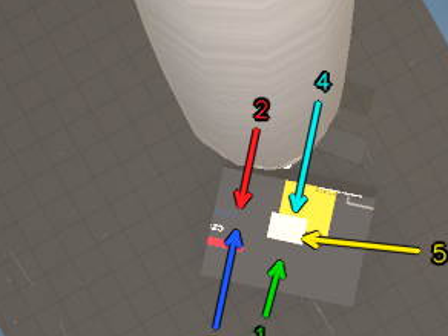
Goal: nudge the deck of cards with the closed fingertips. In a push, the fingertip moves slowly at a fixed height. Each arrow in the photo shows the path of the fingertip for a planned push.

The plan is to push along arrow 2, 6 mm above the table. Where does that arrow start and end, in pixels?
From [256, 130] to [240, 205]

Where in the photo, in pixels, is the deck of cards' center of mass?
[287, 235]

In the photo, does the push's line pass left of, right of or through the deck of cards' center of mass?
Left of it

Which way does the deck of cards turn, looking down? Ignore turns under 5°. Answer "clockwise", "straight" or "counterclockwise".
counterclockwise
